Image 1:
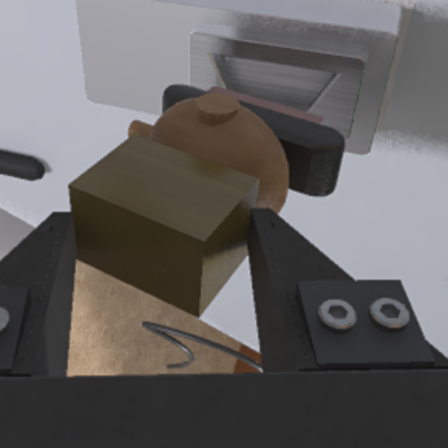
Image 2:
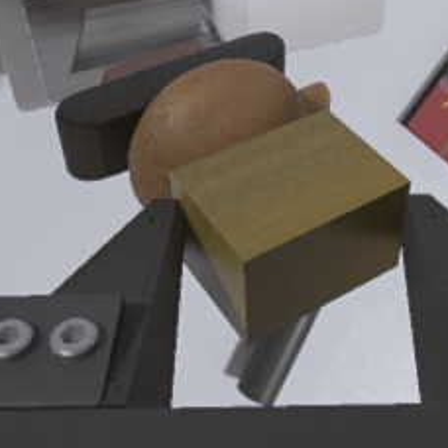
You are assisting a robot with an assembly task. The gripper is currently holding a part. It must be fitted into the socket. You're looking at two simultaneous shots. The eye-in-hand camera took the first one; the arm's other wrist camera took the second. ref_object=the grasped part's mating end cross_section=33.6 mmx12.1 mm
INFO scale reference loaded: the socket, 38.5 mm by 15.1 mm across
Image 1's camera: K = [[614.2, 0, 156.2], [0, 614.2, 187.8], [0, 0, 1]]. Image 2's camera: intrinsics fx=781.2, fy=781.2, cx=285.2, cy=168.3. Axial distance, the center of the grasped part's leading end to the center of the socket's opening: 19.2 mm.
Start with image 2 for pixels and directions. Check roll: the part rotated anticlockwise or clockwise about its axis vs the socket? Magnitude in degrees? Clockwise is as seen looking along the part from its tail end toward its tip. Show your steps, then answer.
Across its tip, its midline runs from (88, 97) to (212, 55)
Matched to the socket, that would run from (88, 97) to (212, 55)
So it's rolled about 0°
Answer: 0 degrees

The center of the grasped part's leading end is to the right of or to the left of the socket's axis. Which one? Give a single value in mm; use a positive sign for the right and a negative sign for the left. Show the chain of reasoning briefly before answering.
Tip at (153, 75), socket at (145, 31)
Gap along the axis ≈ 19.2 mm
Pushed straight in, it lands at (132, 37)
Its miss has a component of 14.4 px to the left
Scale that way ≈ 4.19 px/mm
Offset = 14.4 / 4.19 = 3.4 mm
Answer: -3.4

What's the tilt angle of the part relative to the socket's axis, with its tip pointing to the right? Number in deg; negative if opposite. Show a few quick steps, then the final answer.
Tip at (153, 75)
50 mm back along its center line: (276, 208)
If it were straight, that would be at (225, 212)
The difference has a component of 47.3 px to the right
At about 5.63 px/mm, that's 47.3 / 5.63 = 8.4 mm
Its tail end leans asin(8.4 / 50) = 10° that way, so its tip points to the left
Answer: -10

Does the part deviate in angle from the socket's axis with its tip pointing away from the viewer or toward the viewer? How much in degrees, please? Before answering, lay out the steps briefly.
If it were straight, the part would be seen about 32° from end-on
It's seen about 40° from end-on
Its tail end leans 40 - 32 = 8° away from the viewer, so its tip points toward the viewer
Answer: 8 degrees toward
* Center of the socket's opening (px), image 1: (269, 86)
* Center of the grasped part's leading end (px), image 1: (265, 118)
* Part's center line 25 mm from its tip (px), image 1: (224, 159)
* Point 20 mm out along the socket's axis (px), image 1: (253, 121)
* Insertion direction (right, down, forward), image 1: [0.36, -0.61, 0.71]
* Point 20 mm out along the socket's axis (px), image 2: (168, 70)
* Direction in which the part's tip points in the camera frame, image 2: [-0.55, -0.55, 0.62]
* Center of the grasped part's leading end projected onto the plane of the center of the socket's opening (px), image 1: (280, 85)

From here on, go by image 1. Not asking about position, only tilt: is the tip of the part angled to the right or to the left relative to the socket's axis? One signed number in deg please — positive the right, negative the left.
12

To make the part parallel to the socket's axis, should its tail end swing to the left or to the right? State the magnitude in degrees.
12 degrees right
